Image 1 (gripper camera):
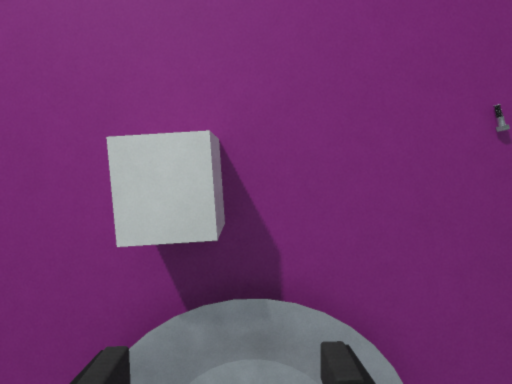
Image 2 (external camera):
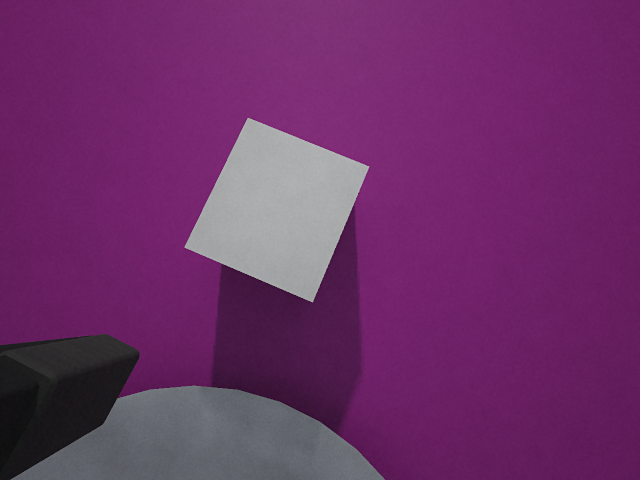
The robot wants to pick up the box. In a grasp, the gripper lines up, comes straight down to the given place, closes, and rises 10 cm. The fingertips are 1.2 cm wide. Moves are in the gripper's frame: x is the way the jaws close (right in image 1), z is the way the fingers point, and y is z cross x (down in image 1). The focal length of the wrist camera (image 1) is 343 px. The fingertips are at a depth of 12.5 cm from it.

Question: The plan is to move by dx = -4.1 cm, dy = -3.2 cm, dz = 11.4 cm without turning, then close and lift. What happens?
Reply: It's held firmly, and lifts cleanly.
